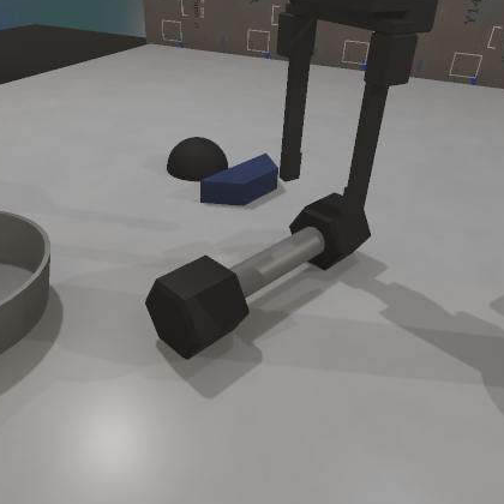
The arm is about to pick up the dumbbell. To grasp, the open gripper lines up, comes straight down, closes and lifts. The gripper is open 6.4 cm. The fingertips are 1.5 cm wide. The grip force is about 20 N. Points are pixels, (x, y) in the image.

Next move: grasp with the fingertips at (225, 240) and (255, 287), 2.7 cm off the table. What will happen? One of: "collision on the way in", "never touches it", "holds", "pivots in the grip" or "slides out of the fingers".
collision on the way in
